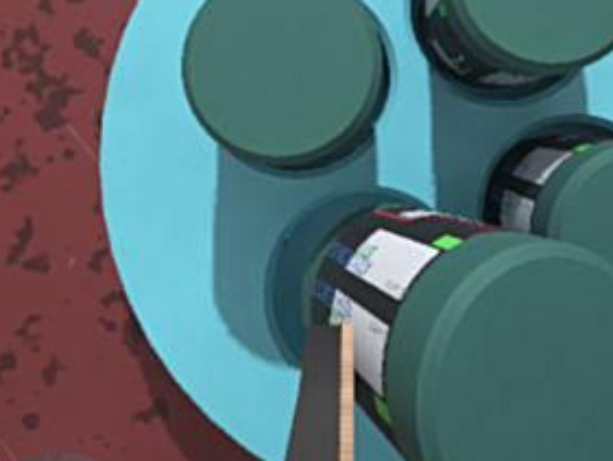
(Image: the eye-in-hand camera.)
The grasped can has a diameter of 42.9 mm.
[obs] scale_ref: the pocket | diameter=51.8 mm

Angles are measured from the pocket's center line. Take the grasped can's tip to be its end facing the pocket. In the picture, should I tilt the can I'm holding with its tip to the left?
No
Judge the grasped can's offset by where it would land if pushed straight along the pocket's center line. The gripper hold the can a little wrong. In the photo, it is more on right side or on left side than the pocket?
Right side
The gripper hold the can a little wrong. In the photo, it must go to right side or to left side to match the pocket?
Left side
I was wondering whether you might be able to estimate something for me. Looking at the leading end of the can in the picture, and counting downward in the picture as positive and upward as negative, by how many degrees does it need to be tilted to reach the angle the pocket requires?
-2°
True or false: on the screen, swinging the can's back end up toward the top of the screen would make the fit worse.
True
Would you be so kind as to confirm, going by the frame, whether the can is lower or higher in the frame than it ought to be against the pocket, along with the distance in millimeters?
Higher, 3.3 mm
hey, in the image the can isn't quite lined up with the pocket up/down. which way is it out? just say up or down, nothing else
up
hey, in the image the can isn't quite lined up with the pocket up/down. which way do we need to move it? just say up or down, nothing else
down
